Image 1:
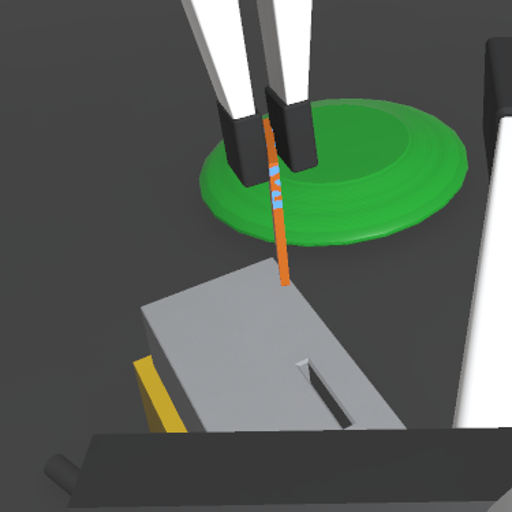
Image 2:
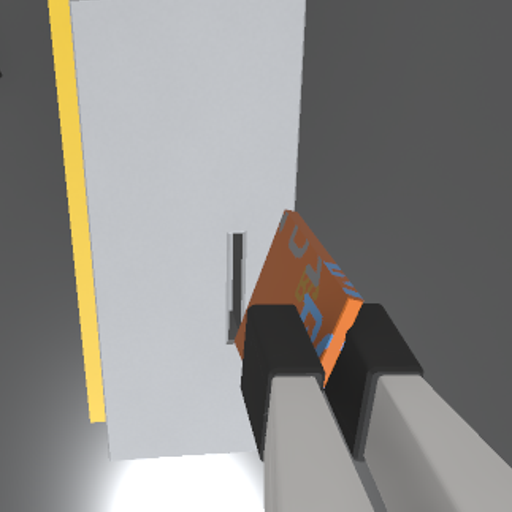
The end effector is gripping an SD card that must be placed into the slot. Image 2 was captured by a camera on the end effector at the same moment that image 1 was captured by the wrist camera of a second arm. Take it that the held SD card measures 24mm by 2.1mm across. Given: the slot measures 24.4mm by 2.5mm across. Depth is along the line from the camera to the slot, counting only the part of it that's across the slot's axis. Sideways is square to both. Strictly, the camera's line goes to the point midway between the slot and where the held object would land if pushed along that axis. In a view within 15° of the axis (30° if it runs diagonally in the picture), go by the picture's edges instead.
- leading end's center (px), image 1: (281, 258)
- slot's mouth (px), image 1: (324, 392)
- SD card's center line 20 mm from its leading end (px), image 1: (274, 185)
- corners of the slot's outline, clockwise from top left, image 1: (298, 364), (307, 360), (352, 422), (342, 427)
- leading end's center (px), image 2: (264, 278)
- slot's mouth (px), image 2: (235, 289)
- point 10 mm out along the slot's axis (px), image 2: (243, 314)
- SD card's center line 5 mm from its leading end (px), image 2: (271, 291)
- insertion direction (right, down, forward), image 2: [-0.02, -0.55, 0.84]
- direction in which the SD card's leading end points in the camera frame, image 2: [-0.07, -0.50, 0.86]
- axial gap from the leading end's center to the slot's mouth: 29.3 mm
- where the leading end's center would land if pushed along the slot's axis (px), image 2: (237, 207)
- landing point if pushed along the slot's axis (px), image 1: (293, 349)

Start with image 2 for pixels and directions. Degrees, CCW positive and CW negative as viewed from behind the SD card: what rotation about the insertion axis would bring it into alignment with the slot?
19.1°

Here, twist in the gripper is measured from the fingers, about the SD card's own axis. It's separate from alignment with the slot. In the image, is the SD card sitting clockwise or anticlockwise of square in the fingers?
clockwise

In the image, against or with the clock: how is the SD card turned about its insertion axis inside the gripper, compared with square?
with the clock

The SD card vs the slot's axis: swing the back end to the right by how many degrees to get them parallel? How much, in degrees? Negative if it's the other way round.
-3.6

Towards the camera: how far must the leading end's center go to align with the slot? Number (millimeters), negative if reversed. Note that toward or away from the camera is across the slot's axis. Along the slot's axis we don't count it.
-17.0

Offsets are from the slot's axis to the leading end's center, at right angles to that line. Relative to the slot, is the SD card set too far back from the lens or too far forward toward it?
Too far forward toward the lens, 17.0 mm.

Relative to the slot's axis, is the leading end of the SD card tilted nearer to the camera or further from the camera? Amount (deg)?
further, 2.0°

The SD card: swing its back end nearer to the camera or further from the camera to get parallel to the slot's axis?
further

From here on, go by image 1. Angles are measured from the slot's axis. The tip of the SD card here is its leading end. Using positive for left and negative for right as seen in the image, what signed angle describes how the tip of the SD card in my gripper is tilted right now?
1.6°

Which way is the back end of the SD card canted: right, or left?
It's canted right.

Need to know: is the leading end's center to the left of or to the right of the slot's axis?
left
